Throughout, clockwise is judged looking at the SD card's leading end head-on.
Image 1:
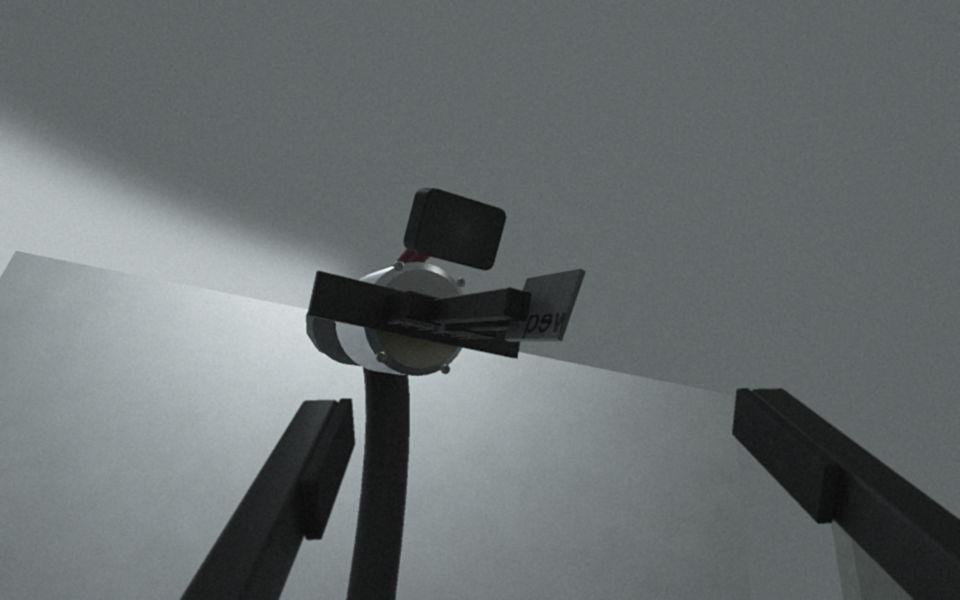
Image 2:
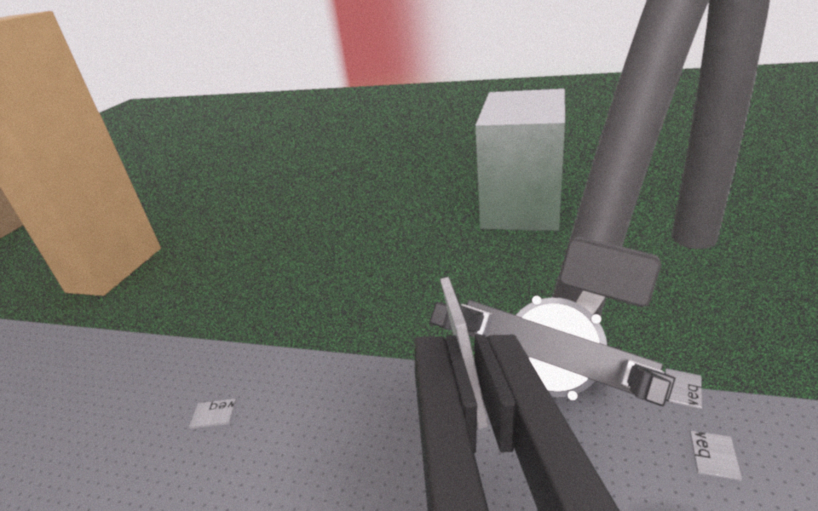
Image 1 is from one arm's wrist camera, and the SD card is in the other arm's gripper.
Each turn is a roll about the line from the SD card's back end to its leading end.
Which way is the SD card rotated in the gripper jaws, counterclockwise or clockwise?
clockwise
